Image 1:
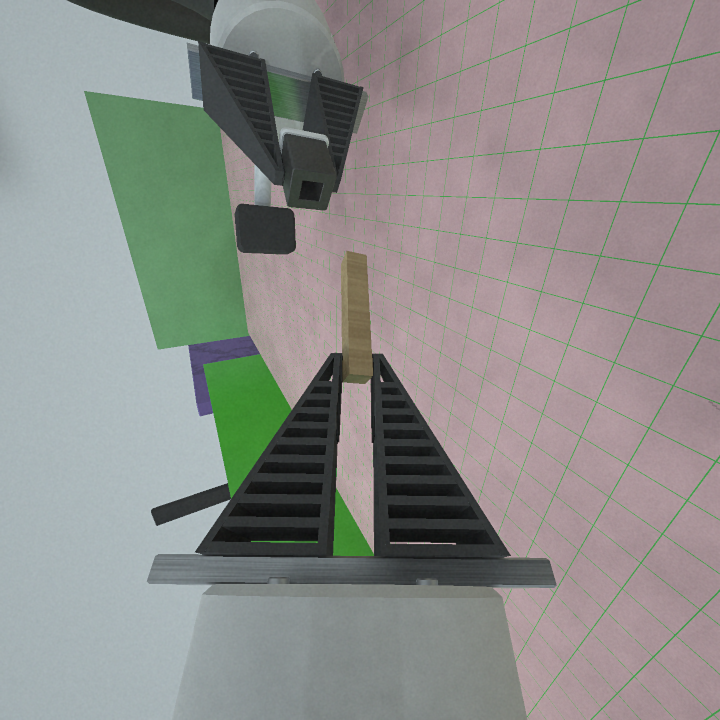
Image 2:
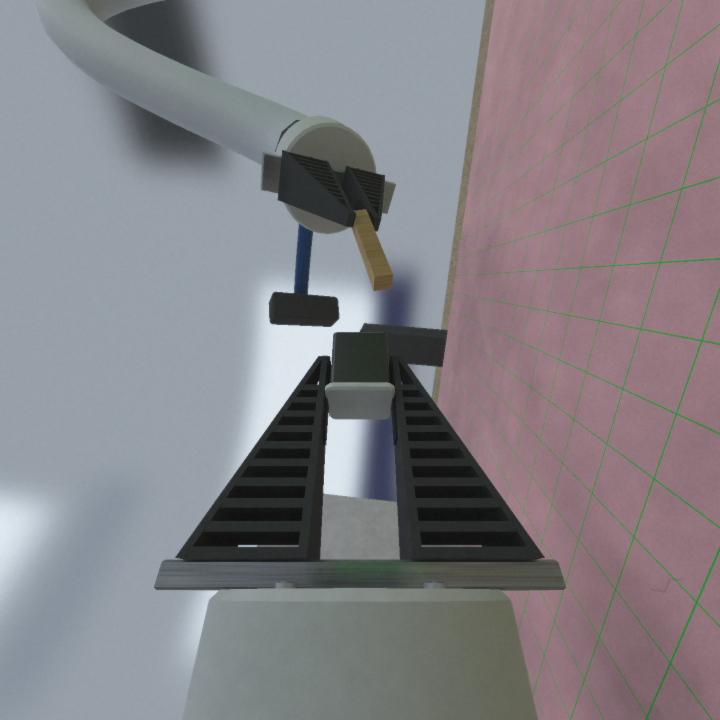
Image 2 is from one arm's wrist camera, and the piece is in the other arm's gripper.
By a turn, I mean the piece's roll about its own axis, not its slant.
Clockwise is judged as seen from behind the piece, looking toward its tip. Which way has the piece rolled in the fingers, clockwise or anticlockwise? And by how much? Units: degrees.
18 degrees clockwise
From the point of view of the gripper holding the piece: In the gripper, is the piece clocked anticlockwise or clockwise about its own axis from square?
clockwise
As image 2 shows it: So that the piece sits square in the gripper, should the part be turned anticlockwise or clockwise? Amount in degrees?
18 degrees clockwise
